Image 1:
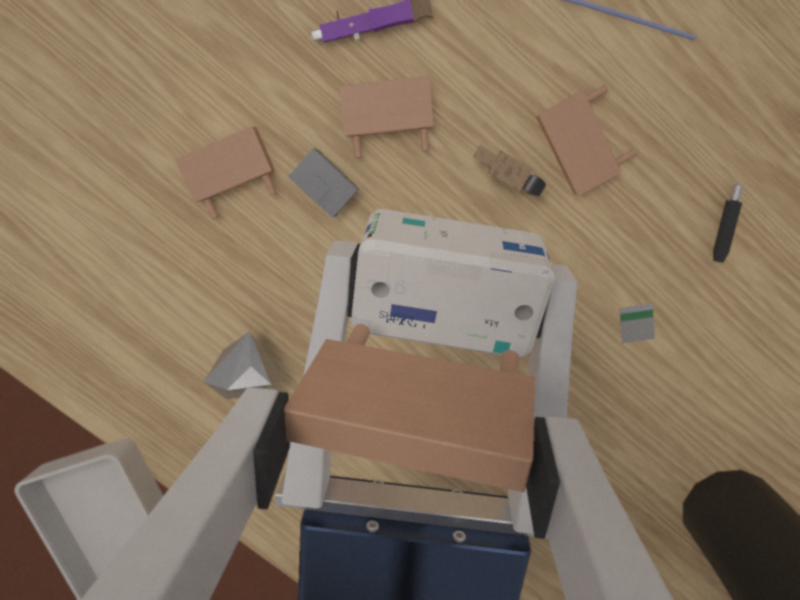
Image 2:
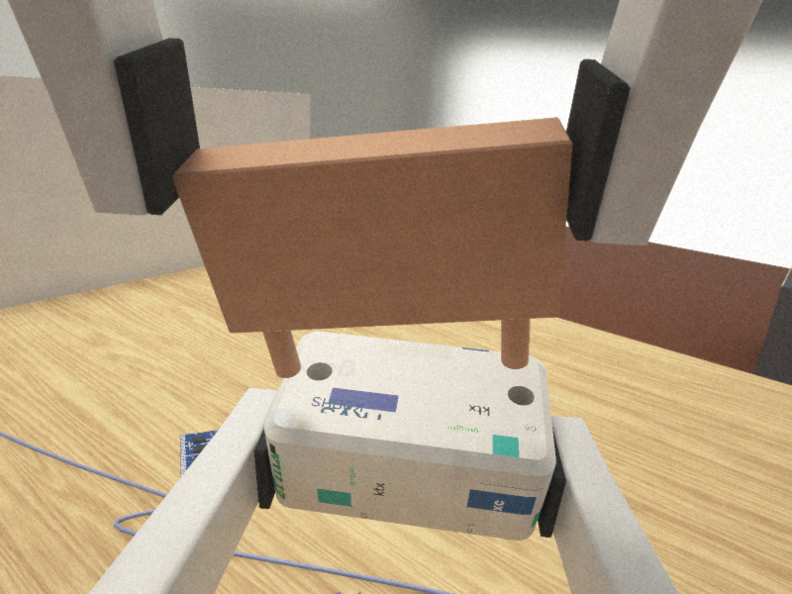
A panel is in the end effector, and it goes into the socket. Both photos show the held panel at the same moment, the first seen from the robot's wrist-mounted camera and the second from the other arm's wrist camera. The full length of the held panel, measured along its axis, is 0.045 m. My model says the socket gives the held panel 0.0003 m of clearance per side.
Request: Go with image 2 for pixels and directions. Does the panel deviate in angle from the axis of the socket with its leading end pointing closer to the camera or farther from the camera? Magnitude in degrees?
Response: Closer, 1°
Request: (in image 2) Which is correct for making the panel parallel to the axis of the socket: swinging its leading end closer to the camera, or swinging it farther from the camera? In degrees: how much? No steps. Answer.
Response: Farther, 1°
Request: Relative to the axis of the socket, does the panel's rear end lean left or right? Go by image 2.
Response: Left
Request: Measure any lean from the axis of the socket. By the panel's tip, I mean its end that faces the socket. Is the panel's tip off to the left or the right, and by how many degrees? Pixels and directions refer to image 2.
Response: The right, 8°
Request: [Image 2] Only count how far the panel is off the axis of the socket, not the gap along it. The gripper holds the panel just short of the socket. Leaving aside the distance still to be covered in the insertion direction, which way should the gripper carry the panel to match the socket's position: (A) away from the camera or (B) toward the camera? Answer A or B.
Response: A
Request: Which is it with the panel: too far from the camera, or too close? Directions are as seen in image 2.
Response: Too close to the camera, 7.7 mm.
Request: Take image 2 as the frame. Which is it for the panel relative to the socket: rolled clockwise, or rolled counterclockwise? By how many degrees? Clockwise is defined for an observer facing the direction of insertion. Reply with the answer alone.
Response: Counterclockwise, 4°
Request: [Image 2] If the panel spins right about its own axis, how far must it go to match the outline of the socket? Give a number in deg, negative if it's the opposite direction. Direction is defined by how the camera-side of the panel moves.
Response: -4
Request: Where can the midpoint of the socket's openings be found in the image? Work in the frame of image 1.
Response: (452, 301)
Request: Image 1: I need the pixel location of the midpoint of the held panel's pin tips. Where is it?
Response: (434, 342)
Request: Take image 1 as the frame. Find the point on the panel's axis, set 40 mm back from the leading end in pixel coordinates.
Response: (406, 435)
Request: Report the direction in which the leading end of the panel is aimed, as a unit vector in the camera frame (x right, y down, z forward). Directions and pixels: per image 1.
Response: [0.22, -0.50, 0.84]
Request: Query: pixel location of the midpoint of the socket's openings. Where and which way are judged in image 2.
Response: (418, 383)
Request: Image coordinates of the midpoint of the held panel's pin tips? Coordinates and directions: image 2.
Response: (399, 366)
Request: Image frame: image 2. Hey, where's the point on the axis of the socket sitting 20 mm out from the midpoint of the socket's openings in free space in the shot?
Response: (423, 312)
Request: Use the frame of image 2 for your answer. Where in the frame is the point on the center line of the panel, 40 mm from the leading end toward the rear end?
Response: (371, 177)
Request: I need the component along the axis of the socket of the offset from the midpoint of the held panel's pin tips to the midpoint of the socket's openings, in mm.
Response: 12.0 mm
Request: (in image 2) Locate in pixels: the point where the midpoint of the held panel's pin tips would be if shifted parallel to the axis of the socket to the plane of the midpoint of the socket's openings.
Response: (397, 408)
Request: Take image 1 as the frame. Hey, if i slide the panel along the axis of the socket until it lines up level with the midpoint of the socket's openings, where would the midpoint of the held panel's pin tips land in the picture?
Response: (436, 320)
